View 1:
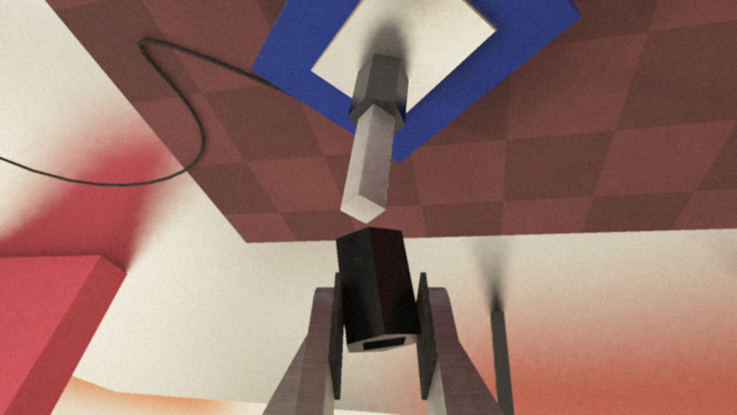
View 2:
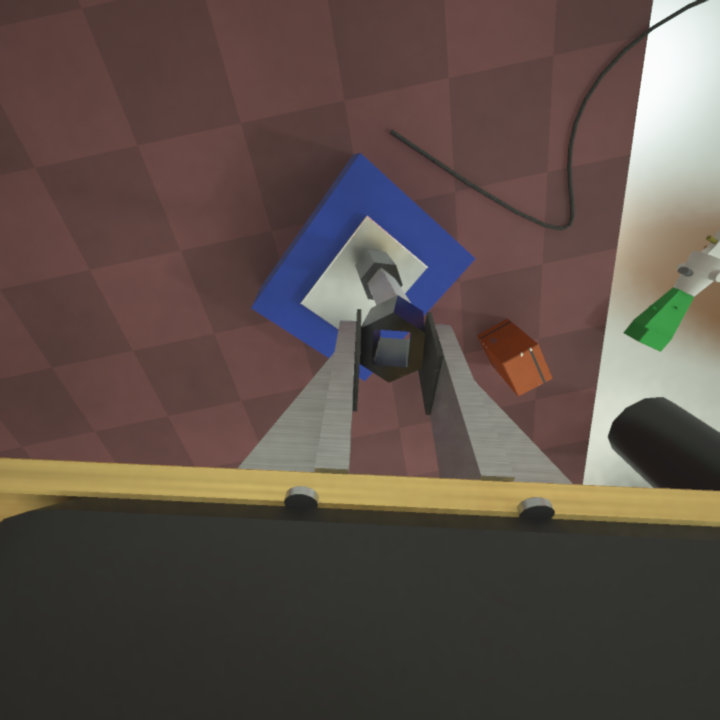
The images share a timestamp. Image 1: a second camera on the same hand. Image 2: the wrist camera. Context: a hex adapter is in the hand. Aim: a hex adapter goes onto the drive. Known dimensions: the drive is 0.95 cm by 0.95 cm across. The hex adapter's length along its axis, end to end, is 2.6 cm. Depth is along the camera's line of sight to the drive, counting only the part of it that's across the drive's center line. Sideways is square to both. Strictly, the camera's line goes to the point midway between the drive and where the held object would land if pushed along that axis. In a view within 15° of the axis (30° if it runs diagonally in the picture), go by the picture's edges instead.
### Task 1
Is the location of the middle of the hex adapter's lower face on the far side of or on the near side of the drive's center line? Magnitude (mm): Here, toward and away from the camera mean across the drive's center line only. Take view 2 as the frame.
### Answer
1.8 mm to the near side
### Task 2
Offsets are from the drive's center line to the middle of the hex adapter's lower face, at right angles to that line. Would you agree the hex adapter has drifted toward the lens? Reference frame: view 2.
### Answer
Yes
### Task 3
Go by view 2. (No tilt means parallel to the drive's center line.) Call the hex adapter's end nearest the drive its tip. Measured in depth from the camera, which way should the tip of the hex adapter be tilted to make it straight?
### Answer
Toward the camera
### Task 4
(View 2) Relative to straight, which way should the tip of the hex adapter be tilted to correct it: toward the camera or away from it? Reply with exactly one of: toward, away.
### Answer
toward
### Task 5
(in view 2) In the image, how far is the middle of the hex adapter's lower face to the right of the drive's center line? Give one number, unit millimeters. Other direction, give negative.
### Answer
-2.4
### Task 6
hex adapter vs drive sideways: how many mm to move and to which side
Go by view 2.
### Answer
2.4 mm, right
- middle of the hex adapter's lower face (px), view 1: (368, 242)
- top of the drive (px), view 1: (362, 209)
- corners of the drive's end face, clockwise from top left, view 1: (339, 209), (358, 194), (386, 209), (366, 223)
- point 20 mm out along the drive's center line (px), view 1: (352, 272)
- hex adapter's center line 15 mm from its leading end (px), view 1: (377, 297)
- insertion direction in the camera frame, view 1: [0.11, -0.79, 0.61]
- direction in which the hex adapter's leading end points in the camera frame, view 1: [-0.13, -0.86, 0.49]
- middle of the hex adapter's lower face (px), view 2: (395, 324)
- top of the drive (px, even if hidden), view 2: (398, 314)
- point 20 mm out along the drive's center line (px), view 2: (411, 337)
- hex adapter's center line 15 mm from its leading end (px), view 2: (393, 336)
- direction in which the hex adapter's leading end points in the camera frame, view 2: [0.15, -0.32, 0.93]
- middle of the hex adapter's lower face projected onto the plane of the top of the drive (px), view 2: (390, 312)
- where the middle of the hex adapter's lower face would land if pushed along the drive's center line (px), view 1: (373, 211)
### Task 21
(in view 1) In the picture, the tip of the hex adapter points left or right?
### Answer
left
